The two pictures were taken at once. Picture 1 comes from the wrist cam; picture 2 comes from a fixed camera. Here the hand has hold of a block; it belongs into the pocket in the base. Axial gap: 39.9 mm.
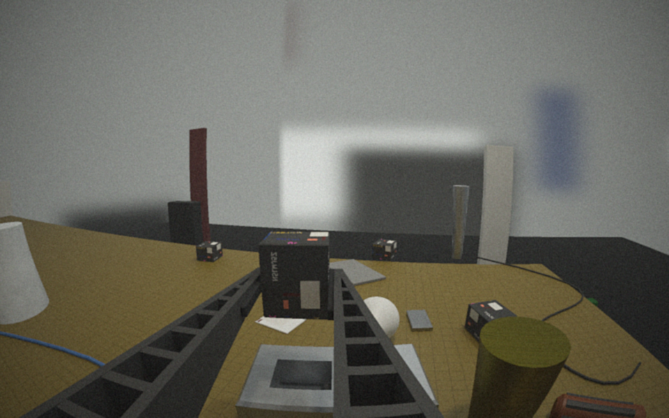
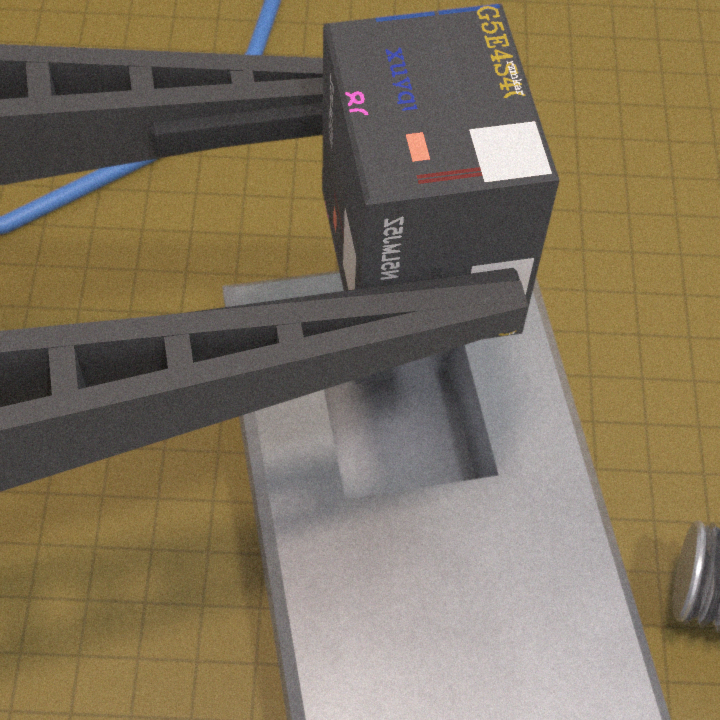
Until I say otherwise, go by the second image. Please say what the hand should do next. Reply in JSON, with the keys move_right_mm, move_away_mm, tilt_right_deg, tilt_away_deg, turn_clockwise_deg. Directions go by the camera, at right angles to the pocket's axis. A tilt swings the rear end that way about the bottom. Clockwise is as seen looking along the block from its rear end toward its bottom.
{"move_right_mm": 0.1, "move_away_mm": 0.1, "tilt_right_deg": 0, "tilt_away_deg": 0, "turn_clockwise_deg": 0}
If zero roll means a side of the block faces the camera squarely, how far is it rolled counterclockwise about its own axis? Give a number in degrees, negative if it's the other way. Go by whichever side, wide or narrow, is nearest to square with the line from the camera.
17
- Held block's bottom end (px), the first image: x=298, y=308
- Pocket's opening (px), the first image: x=302, y=374
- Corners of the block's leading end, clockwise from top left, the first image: x=274, y=297, x=328, y=298, x=327, y=319, x=265, y=317
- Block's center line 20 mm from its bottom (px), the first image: x=297, y=267
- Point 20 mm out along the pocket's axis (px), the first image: x=300, y=343
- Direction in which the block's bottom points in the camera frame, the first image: [0.00, 0.99, 0.14]
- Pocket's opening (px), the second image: x=403, y=404
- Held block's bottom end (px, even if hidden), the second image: x=418, y=262
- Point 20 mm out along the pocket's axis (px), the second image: x=410, y=338
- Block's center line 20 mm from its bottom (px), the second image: x=429, y=169
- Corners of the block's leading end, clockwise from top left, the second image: x=326, y=196, x=471, y=177, x=516, y=332, x=361, y=355
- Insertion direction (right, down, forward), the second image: [-0.03, 0.52, 0.86]
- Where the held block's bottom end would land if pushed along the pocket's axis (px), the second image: x=402, y=405
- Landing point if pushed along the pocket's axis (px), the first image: x=302, y=374
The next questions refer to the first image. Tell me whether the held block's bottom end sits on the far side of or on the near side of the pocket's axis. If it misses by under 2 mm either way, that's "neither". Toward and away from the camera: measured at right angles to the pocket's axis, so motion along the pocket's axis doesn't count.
neither
